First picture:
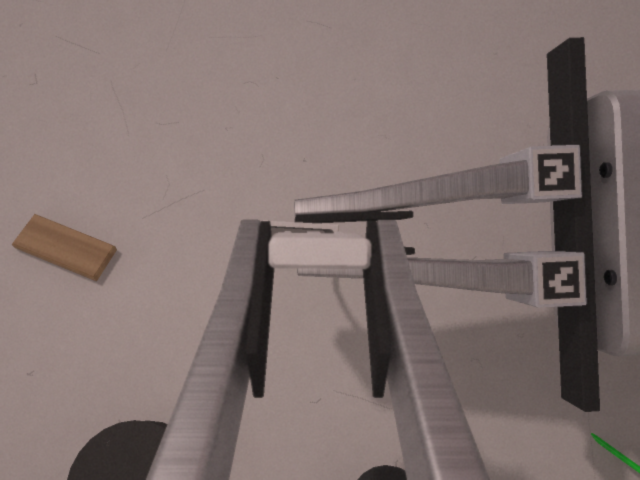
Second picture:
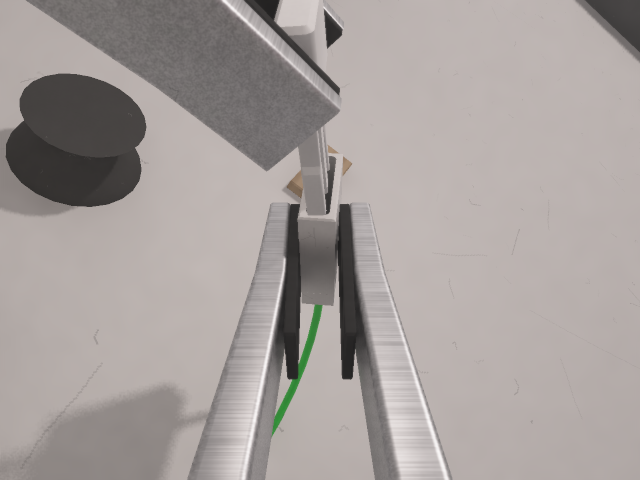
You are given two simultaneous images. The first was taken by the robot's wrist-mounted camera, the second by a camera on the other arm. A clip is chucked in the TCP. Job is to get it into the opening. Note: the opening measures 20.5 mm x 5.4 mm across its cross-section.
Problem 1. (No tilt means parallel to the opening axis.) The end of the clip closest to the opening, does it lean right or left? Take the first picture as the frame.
It leans right.
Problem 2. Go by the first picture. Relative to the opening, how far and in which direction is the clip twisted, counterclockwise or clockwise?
It's twisted 2° counterclockwise.
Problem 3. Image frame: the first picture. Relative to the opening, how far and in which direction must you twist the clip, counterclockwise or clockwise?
Twist it 2° clockwise.
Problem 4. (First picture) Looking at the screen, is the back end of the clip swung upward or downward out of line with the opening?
downward
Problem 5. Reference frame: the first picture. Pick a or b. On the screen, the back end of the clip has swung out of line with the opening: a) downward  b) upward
a
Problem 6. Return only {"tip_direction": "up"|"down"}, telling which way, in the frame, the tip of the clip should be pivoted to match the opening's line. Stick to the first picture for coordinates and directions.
{"tip_direction": "down"}
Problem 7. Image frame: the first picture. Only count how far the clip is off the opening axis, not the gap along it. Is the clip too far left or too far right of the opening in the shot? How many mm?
Right, 4 mm
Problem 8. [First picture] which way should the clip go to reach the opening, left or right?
left
